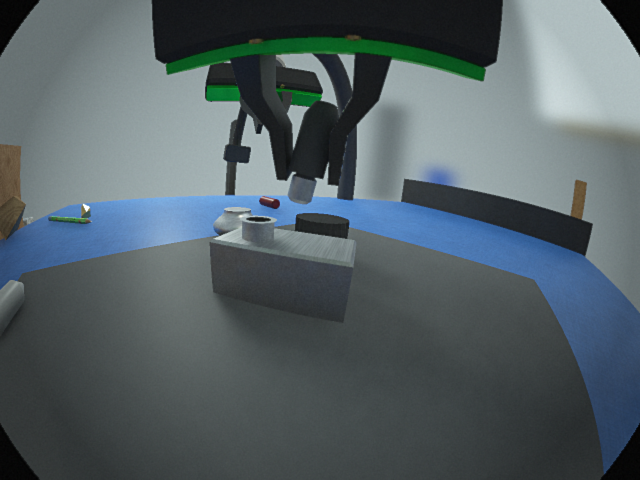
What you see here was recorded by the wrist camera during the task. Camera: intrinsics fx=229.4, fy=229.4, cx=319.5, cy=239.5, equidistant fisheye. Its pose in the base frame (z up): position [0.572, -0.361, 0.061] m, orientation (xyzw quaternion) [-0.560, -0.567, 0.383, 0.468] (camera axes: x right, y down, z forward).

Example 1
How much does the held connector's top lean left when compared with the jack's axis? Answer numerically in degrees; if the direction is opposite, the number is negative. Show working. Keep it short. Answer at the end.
Leading end at (298, 202)
50 mm back along its center line: (325, 105)
If it were straight, that would be at (308, 103)
The difference has a component of 16.5 px right
At about 2.05 px/mm, that's 16.5 / 2.05 = 8.0 mm
Its top leans asin(8.0 / 50) = 9° that way, so its leading end points left
=> -9

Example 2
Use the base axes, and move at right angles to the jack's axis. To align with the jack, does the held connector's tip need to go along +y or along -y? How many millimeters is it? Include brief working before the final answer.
Move right ≈ -19.1 mm, along [-0.10, 0.99, 0.00]
Move to the far side ≈ -1.3 mm, along [-0.99, -0.10, 0.00]
y: -19.1 × 0.99 + -1.3 × -0.1 = -18.8 mm
=> -y, 18.8 mm

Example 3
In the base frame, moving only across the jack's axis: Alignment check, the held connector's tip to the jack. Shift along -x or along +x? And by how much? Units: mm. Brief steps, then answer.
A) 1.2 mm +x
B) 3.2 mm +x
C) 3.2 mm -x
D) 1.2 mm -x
Move right ≈ -19.1 mm, along [-0.10, 0.99, 0.00]
Move to the far side ≈ -1.3 mm, along [-0.99, -0.10, 0.00]
x: -19.1 × -0.1 + -1.3 × -0.99 = 3.2 mm
=> B

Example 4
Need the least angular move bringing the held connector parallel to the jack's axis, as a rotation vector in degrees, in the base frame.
[10, -3, 0]

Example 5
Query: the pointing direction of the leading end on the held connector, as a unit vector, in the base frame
[-0.04, -0.17, -0.99]

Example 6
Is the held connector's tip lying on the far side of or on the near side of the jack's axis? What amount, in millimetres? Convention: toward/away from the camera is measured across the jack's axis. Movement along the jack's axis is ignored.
Can't tell exactly from this view: probably between 5.0 mm to the near side and 5.0 mm to the far side. A closer look or another angle would help.

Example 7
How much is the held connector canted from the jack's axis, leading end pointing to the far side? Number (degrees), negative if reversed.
4

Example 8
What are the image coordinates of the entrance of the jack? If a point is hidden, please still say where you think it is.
(258, 219)

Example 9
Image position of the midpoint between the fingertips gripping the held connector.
(309, 176)

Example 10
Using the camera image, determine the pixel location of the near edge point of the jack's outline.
(257, 221)

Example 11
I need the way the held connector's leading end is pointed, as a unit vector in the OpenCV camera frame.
[-0.27, 0.92, 0.29]

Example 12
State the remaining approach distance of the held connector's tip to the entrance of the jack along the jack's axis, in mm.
9.6 mm

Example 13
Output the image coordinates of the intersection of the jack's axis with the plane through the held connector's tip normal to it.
(259, 199)

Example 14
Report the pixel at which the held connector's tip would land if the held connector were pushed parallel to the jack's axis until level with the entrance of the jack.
(296, 221)
